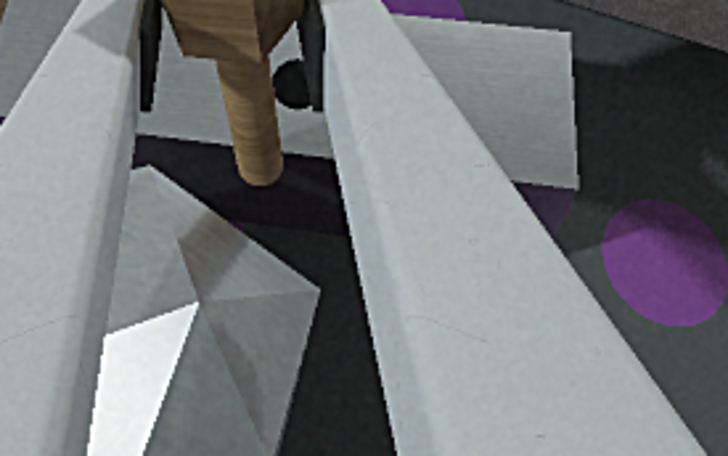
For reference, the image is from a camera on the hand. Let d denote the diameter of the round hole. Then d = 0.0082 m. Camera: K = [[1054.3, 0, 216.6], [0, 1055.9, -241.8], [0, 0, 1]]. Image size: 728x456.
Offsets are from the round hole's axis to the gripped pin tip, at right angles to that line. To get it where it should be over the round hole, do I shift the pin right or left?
right
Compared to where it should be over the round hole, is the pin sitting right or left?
left
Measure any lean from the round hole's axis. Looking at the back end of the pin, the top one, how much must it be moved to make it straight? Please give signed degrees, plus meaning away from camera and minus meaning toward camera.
-2°
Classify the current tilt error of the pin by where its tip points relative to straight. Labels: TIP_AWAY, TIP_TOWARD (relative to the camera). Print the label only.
TIP_TOWARD
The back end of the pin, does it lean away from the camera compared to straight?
Yes
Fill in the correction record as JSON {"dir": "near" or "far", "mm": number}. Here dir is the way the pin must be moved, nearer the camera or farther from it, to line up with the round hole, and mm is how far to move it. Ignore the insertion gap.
{"dir": "far", "mm": 12}
